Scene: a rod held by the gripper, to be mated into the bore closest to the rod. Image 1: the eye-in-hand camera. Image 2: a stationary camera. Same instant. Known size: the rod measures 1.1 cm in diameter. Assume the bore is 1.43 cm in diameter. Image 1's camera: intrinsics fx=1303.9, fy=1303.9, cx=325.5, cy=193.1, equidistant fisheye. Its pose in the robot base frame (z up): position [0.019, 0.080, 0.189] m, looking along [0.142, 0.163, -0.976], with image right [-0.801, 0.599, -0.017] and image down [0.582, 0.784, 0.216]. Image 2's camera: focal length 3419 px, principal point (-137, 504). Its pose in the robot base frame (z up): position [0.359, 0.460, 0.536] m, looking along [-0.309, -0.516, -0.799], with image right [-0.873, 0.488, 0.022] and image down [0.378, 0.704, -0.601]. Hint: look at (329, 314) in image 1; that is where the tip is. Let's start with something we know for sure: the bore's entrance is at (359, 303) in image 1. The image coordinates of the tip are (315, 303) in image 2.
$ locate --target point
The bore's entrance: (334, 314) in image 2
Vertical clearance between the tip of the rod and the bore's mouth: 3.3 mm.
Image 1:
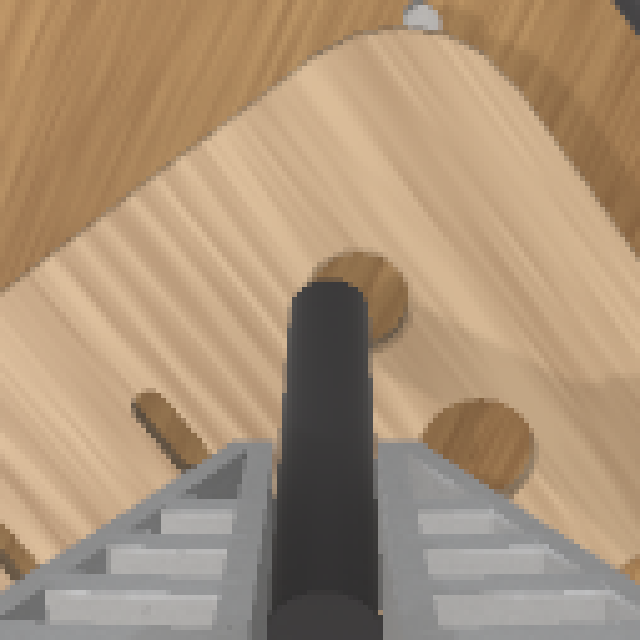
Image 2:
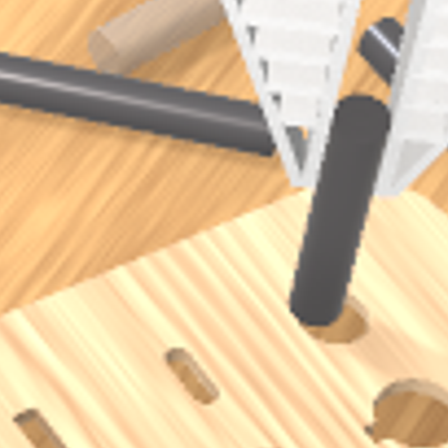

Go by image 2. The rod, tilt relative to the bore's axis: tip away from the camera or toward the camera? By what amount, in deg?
10 degrees away

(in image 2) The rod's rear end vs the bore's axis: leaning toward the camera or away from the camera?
Toward

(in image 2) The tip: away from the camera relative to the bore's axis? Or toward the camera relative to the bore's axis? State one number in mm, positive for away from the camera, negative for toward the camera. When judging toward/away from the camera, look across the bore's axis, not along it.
-1

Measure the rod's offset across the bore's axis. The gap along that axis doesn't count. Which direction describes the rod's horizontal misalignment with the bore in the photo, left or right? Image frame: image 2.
Left

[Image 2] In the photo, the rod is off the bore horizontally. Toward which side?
The left side
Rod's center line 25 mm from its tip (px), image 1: (327, 408)
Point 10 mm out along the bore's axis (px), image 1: (359, 325)
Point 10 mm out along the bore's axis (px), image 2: (341, 281)
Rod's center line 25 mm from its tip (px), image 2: (332, 237)
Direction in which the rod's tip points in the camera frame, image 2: [-0.01, 0.46, 0.89]
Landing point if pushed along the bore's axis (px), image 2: (313, 314)
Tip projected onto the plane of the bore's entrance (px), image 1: (329, 307)
